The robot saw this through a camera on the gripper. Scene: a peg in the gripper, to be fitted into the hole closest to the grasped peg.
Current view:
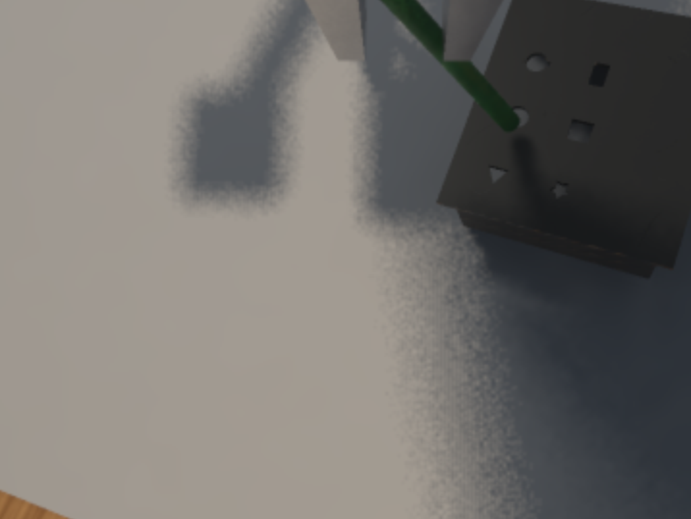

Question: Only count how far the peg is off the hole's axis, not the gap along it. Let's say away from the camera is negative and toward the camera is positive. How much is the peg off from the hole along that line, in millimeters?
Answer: +4.5 mm

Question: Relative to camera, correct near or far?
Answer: Far

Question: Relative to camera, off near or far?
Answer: Near

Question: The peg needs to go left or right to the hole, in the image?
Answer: Right

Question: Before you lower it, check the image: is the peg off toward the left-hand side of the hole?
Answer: Yes

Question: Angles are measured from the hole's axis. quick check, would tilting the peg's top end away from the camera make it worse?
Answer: yes

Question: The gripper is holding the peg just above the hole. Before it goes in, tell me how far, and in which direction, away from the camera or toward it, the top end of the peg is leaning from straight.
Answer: 5.6 degrees, away from the camera

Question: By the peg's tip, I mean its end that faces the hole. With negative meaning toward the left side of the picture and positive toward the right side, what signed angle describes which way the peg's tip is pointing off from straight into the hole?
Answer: +19.3°

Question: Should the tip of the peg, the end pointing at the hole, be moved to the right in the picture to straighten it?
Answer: No
